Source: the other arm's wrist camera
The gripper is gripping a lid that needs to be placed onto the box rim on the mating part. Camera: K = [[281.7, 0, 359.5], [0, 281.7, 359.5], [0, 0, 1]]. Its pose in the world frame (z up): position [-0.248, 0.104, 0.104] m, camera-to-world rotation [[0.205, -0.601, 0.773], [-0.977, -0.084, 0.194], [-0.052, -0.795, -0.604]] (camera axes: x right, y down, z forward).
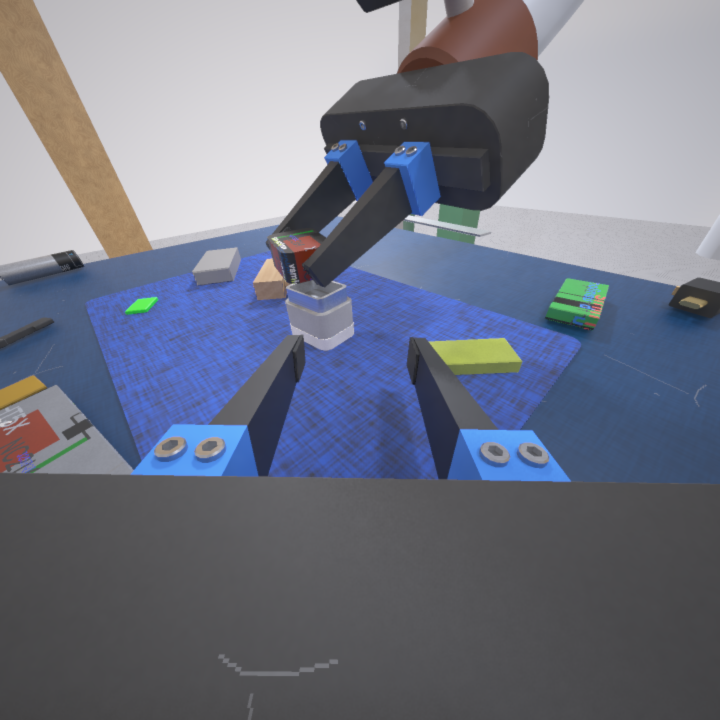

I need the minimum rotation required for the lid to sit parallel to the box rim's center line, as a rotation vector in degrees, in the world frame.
[-1, 3, 0]
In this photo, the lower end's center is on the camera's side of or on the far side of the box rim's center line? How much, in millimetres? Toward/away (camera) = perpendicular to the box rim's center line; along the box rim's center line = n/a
1 mm to the far side
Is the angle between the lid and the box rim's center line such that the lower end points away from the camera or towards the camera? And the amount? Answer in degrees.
3 degrees away
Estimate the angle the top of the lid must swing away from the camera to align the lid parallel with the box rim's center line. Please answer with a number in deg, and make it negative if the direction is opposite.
+3
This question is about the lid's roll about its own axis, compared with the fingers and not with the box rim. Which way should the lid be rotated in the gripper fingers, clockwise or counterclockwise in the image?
Counterclockwise
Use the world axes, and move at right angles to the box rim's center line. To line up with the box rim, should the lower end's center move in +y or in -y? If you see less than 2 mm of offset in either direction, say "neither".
-y
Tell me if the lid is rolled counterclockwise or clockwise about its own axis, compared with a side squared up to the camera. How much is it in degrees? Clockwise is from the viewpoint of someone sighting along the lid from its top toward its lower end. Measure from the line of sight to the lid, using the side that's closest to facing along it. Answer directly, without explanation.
15 degrees counterclockwise
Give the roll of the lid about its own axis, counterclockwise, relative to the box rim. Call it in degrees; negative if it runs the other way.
-22
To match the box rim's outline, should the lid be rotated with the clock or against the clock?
against
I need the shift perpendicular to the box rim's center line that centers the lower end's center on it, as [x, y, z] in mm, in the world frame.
[1.2, -5.7, 0.0]
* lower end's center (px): [303, 268]
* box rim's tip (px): [315, 286]
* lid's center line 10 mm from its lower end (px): [300, 252]
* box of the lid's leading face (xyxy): [272, 254, 338, 286]
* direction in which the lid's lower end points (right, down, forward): [0.04, 0.76, 0.65]
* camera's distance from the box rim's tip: 18.6 cm
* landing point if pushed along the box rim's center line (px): [306, 287]
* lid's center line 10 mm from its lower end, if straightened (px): [300, 251]
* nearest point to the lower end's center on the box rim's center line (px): [313, 268]
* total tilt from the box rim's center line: 3 degrees
